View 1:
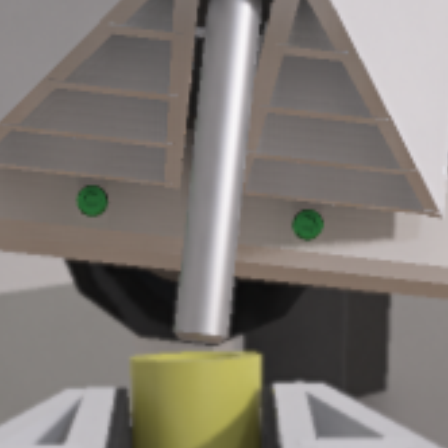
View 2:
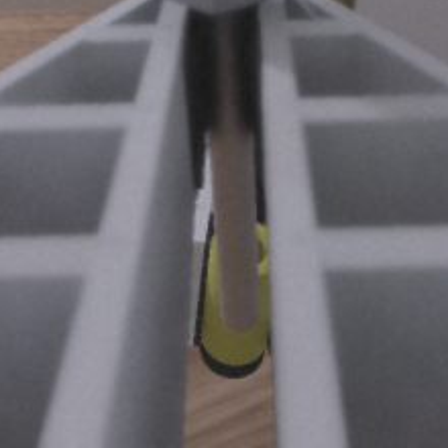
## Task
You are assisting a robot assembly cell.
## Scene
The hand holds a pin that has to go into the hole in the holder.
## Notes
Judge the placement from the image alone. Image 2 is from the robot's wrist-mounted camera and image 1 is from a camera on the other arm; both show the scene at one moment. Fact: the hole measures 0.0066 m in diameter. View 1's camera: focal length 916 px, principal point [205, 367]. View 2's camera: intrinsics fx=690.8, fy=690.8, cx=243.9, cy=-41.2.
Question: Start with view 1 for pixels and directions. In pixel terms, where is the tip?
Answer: [200, 341]

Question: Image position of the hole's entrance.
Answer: [194, 356]

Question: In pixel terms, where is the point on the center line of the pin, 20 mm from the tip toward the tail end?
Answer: [220, 140]

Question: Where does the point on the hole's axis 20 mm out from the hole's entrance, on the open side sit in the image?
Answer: [188, 114]

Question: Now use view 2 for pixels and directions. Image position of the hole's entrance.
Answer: [245, 247]

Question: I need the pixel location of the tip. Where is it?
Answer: [240, 316]

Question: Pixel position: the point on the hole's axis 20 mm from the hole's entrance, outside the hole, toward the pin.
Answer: [260, 142]

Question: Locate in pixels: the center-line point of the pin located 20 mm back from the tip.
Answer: [235, 216]

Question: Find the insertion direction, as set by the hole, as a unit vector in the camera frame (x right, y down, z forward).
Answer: [-0.10, 0.91, 0.39]

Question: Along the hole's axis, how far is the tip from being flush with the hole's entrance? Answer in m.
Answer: 0.0005 m

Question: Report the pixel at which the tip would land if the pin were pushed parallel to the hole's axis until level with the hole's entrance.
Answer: [240, 319]

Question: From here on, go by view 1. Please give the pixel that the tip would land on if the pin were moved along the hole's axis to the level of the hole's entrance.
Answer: [200, 346]

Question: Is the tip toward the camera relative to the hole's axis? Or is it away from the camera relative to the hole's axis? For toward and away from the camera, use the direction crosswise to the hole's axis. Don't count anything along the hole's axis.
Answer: Away

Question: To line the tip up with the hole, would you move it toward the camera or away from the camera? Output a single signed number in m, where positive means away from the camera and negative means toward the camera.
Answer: -0.0128

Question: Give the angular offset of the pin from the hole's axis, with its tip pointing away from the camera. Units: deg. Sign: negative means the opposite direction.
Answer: -6.2

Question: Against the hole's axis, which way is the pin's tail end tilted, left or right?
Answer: Right

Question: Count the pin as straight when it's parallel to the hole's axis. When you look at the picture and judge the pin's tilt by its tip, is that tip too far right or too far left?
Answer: The tip is too far left.

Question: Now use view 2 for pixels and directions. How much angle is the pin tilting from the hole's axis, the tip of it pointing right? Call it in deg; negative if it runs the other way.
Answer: 6.8

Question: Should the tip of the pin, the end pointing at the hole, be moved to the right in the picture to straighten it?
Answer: No
